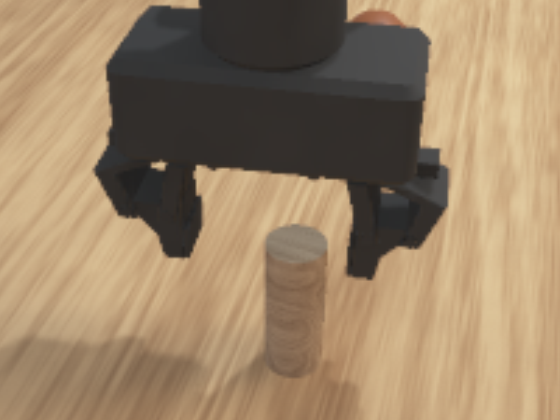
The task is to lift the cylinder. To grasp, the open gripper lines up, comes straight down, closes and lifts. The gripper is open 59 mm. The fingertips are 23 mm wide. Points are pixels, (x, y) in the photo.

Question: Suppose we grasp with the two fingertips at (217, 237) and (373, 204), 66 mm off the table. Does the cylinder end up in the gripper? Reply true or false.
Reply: false
